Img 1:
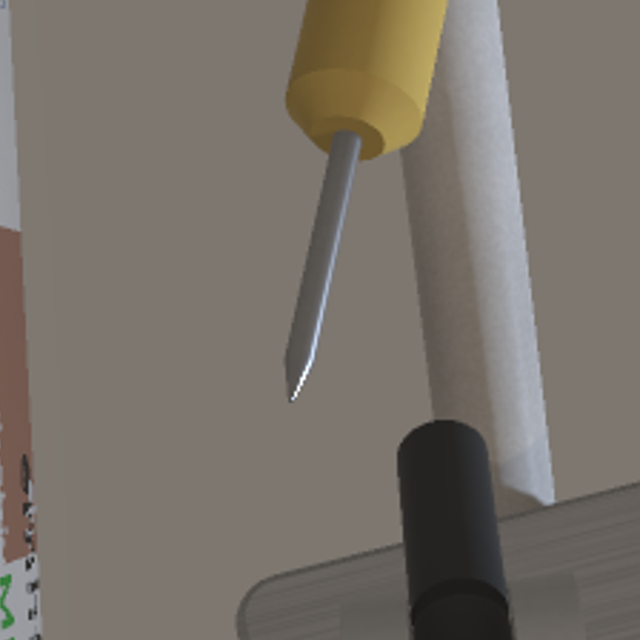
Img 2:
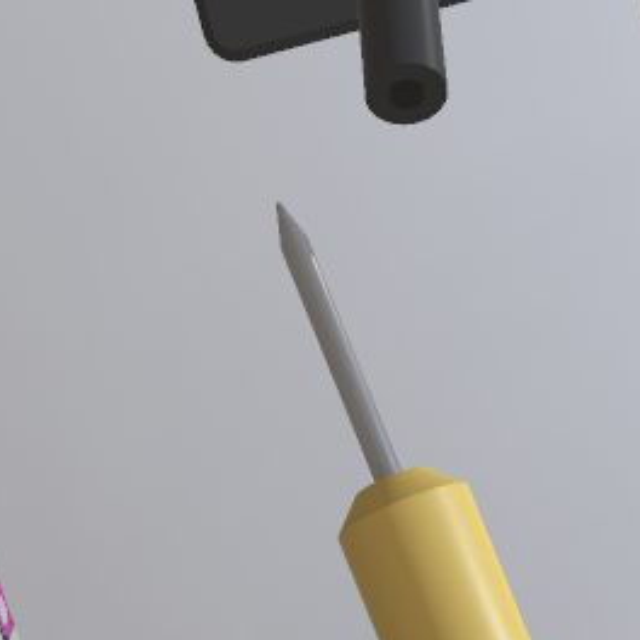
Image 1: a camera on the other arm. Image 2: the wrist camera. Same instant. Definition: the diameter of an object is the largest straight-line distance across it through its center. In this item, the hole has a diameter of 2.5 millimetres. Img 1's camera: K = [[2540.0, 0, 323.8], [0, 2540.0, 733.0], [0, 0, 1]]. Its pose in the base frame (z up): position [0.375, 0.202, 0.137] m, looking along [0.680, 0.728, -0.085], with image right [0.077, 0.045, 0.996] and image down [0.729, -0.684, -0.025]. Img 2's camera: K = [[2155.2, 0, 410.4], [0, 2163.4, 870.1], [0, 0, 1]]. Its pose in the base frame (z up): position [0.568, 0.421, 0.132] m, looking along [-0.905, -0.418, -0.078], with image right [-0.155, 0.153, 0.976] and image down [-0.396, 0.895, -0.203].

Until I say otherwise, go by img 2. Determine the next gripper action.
Swing the gripped item's back end 17° left and 24° closer to the camera, pivoting on its tip. Move the gripped item 8.6 mm right and 0.6 mm closer to the camera. Then guide it straight in.
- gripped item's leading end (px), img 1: (290, 401)
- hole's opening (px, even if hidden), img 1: (442, 457)
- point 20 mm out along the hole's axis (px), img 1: (421, 266)
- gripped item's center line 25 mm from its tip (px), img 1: (365, 55)
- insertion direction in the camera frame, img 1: [0.03, 0.68, -0.73]
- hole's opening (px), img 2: (406, 94)
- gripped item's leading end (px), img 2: (278, 202)
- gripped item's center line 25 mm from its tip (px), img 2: (428, 576)
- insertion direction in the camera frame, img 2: [-0.08, -0.91, 0.41]
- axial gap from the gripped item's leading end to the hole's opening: 7.4 mm
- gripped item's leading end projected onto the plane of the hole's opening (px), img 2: (272, 111)
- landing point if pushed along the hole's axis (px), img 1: (293, 476)
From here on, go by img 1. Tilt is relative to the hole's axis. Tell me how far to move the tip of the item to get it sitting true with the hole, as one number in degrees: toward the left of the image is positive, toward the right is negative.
-14°
